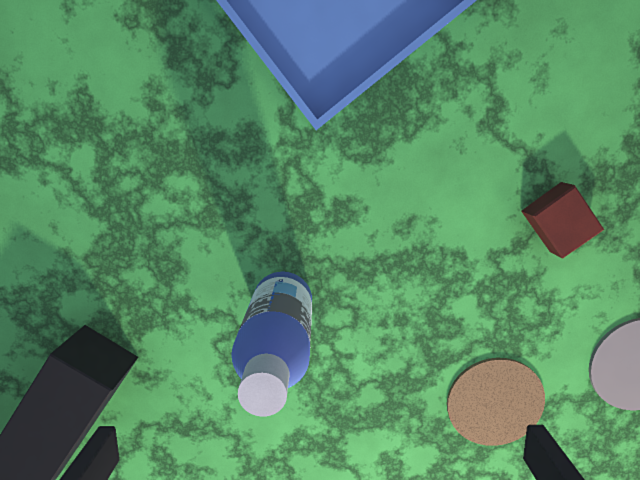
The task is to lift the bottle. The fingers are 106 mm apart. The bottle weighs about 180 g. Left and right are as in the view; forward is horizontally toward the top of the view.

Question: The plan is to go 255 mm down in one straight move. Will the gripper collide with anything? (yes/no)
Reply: no
